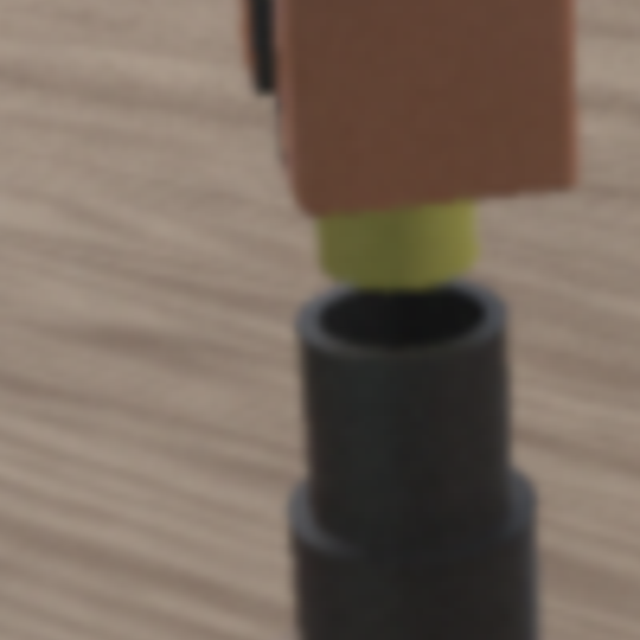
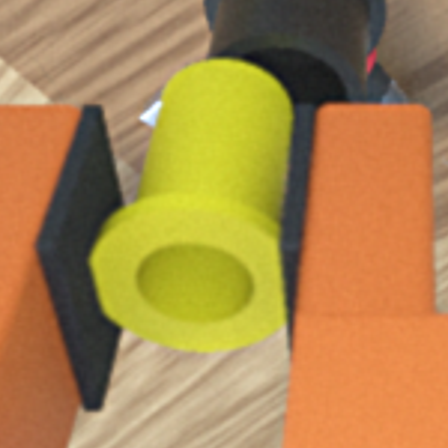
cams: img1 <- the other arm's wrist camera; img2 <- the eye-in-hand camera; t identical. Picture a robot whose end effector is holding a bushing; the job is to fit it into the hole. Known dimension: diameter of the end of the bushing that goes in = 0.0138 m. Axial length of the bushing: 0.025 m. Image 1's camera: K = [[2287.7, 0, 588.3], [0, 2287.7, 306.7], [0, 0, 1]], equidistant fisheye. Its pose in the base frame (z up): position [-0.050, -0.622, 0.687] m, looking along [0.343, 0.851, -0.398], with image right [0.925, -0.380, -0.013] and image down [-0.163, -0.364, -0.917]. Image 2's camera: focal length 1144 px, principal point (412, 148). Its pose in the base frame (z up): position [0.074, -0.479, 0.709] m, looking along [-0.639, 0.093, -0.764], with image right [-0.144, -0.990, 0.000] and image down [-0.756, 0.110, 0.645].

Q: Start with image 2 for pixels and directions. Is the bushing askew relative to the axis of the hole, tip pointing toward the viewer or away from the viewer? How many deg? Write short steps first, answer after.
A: Tip at (226, 112)
20 mm back along its center line: (201, 247)
If it were straight, that would be at (199, 247)
The difference has a component of 0.2 px away from the viewer
At about 7.56 px/mm, that's 0.2 / 7.56 = 0.0 mm
Its rear end leans asin(0.0 / 20) = 0° that way
Answer: 0°
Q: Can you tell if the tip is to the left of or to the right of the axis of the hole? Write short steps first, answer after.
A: Tip at (226, 112), hole at (282, 101)
Gap along the axis ≈ 2.9 mm
Pushed straight in, it lands at (229, 95)
Its miss has a component of 52.9 px to the left
Scale that way ≈ 9.36 px/mm
Offset = 52.9 / 9.36 = 5.7 mm
Answer: left
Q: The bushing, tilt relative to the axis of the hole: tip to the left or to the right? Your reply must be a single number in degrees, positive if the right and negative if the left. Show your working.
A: Tip at (226, 112)
20 mm back along its center line: (201, 247)
If it were straight, that would be at (199, 247)
The difference has a component of 2.4 px to the right
At about 10.97 px/mm, that's 2.4 / 10.97 = 0.2 mm
Its rear end leans asin(0.2 / 20) = 1° that way, so its tip points to the left
Answer: -1
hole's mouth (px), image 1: (401, 314)
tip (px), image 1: (397, 256)
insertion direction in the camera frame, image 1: [0.01, 0.92, 0.40]
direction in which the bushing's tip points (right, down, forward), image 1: [0.01, 0.91, 0.41]
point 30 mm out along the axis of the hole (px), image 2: (253, 310)
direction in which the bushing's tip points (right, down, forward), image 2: [-0.01, -0.65, 0.76]
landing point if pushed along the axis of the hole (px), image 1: (399, 288)
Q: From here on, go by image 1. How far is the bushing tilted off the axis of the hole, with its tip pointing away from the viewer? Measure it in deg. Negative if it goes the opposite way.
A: 1
